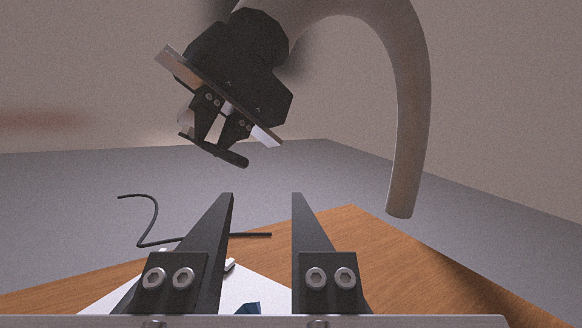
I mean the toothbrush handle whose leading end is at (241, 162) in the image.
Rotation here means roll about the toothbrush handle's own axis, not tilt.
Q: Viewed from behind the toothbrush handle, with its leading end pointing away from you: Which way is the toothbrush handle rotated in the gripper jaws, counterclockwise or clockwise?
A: Clockwise

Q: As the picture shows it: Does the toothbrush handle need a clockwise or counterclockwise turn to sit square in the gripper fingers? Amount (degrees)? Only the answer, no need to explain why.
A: Clockwise, 8°

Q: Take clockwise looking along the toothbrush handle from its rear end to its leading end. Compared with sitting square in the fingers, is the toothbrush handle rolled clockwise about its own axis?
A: Yes

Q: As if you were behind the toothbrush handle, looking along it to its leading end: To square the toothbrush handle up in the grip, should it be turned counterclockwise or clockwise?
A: Counterclockwise
